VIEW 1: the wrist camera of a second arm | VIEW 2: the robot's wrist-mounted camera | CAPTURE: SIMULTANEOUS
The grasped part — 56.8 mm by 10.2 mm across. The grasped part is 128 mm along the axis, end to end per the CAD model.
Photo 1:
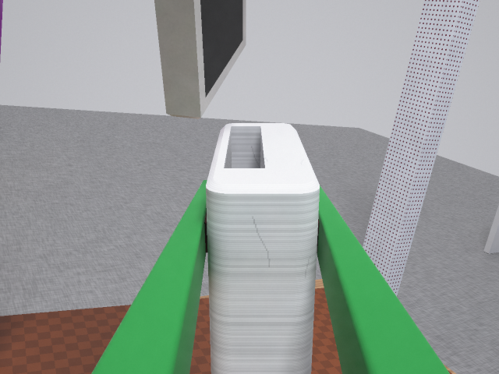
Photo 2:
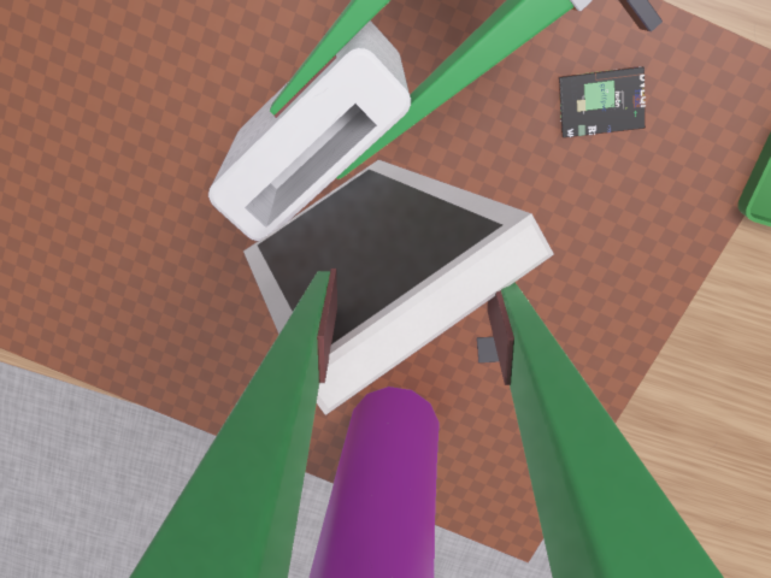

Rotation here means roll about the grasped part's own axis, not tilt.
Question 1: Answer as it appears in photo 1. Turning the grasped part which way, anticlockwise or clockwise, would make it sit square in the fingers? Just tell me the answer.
clockwise

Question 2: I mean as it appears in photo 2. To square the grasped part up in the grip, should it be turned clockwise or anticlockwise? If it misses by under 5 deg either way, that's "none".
clockwise

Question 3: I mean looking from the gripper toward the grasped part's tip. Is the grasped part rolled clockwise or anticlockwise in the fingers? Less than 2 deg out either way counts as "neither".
anticlockwise

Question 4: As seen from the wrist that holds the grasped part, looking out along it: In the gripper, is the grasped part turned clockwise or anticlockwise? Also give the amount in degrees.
32 deg anticlockwise
